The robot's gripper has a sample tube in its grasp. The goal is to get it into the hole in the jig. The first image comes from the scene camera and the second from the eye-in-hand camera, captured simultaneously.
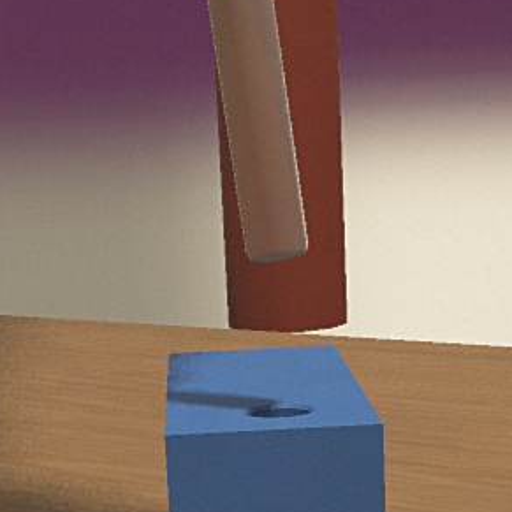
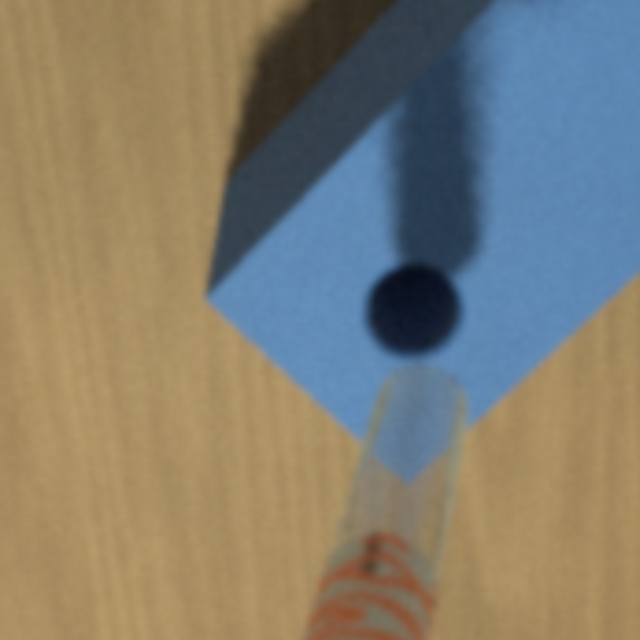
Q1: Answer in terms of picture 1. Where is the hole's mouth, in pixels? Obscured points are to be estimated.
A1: [278, 410]
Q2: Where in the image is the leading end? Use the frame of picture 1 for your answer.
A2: [278, 255]
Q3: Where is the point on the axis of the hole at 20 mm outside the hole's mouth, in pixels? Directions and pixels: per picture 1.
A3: [271, 261]
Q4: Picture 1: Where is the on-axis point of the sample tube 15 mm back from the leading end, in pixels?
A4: [261, 141]
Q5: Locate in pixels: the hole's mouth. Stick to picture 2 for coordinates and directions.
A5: [413, 311]
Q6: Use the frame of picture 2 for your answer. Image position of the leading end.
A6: [422, 405]
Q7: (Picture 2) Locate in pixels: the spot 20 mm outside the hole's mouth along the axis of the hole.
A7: [423, 389]
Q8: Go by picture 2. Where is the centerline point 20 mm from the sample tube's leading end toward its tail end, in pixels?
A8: [400, 499]
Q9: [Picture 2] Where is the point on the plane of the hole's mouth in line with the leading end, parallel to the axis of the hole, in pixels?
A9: [412, 323]
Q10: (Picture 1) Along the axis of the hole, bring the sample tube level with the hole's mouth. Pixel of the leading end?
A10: [284, 411]
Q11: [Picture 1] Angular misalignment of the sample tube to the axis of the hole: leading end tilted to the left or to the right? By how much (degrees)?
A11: 6° right
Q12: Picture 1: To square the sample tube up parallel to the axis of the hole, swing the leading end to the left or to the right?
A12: Left
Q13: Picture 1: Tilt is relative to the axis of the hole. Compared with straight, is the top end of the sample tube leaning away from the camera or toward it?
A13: Toward
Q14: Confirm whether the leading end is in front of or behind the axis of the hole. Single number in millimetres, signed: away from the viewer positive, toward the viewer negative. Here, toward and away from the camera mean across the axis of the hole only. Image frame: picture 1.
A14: -1
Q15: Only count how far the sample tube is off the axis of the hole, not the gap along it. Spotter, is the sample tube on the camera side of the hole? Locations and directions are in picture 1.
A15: Yes
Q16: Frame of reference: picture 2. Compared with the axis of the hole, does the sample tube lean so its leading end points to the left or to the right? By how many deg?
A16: 7° right
